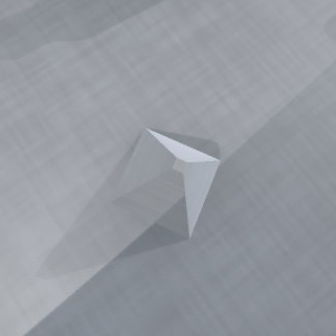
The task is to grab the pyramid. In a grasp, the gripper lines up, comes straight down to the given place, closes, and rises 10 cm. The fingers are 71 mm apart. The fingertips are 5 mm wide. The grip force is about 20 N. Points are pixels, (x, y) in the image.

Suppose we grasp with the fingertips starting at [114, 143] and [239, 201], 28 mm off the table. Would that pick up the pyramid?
Yes.
